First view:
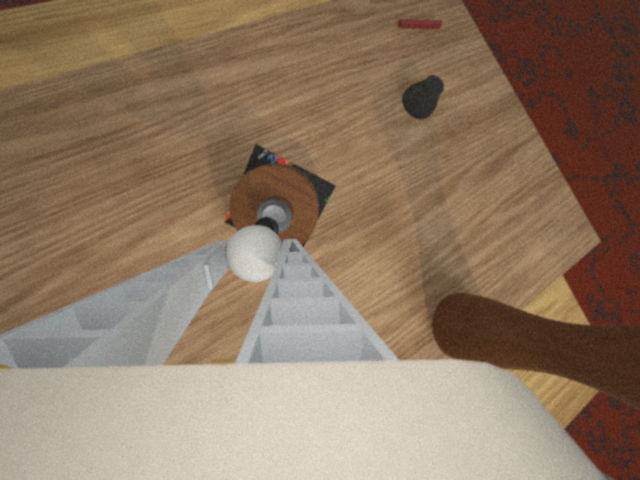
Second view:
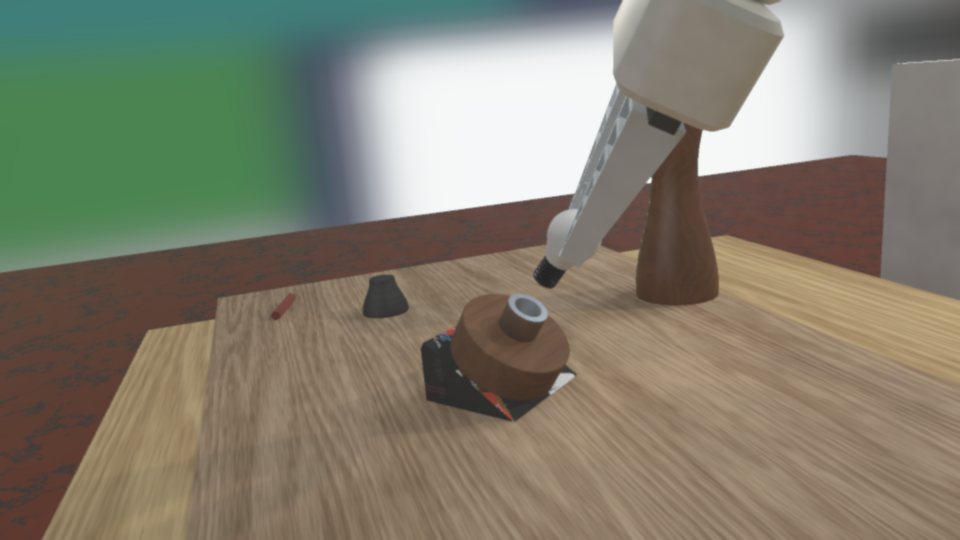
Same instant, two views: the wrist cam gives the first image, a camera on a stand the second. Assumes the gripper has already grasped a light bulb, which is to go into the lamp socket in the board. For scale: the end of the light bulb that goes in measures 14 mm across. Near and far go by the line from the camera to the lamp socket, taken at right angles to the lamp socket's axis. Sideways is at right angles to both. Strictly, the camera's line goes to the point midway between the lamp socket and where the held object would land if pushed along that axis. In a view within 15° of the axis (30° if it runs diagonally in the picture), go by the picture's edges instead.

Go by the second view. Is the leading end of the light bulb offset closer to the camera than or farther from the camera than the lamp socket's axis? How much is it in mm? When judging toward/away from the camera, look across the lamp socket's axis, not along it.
0.7 mm closer

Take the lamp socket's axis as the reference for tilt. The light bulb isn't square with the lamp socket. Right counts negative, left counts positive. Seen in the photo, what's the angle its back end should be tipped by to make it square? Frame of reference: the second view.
7°
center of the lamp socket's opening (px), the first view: (274, 217)
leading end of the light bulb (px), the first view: (267, 227)
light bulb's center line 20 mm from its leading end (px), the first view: (260, 243)
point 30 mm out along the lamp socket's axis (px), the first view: (265, 231)
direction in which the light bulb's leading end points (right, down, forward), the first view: [0.01, -0.46, 0.89]
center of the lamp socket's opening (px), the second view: (528, 307)
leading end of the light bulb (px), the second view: (543, 280)
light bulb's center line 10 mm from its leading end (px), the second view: (553, 266)
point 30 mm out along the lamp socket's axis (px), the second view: (550, 263)
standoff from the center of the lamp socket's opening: 19.7 mm
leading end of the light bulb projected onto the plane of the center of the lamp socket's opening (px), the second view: (529, 308)
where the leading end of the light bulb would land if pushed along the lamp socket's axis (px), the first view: (273, 218)
